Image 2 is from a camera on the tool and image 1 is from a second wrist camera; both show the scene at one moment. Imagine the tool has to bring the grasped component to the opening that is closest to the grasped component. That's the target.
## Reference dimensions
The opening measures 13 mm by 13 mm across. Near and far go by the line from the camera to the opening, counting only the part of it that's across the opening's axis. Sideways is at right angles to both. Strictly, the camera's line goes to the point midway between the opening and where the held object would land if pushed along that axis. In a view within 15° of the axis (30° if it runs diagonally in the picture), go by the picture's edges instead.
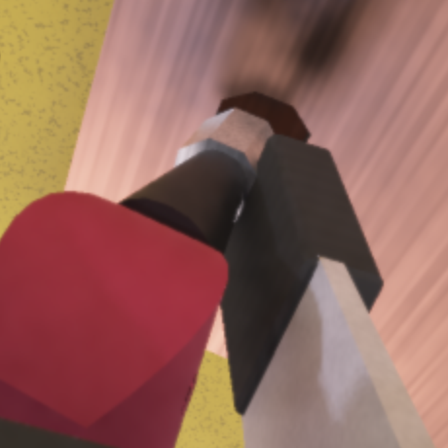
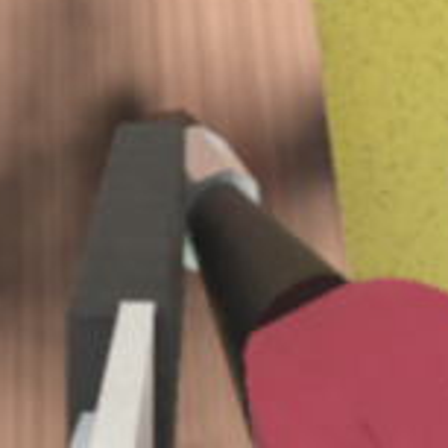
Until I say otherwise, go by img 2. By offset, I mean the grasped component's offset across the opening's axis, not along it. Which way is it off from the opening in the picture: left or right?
Right
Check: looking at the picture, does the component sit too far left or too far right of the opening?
Too far right
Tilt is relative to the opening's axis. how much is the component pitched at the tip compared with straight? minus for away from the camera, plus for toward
+21.3°
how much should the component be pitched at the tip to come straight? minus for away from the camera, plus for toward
-21.3°
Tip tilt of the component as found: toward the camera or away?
As found, the tip is tilted 21.3° toward the camera.
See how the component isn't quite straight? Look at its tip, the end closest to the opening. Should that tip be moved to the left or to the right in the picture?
Right
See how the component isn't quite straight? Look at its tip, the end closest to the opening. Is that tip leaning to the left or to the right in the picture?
Left
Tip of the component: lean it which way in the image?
Right
